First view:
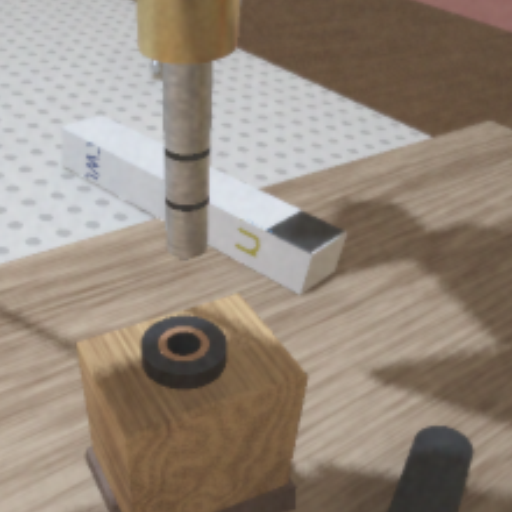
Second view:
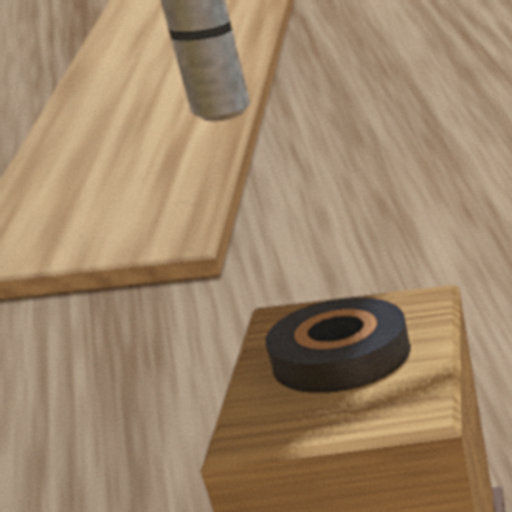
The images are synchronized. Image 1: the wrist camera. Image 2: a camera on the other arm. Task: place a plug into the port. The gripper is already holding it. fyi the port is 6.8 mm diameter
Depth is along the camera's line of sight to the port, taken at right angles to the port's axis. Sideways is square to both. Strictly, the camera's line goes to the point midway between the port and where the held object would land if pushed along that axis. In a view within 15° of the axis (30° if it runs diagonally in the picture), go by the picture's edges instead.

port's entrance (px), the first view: (183, 343)
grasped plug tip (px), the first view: (186, 251)
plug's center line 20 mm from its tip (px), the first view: (187, 125)
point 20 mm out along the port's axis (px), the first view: (183, 257)
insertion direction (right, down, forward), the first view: [0.03, 0.69, 0.72]
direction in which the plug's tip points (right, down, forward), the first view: [0.03, 0.69, 0.72]
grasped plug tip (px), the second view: (222, 114)
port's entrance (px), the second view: (335, 328)
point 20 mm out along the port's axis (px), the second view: (300, 172)
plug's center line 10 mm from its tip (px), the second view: (199, 23)
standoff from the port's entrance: 26.6 mm
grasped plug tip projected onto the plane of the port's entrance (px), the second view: (277, 325)
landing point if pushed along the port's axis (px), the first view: (186, 372)
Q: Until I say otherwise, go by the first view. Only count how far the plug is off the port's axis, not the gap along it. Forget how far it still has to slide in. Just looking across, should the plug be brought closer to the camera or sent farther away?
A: farther away
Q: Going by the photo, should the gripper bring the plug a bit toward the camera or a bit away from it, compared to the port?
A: A bit away from the camera, 7.8 mm.
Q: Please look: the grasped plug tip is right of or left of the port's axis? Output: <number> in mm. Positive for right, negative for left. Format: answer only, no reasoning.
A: 0.5
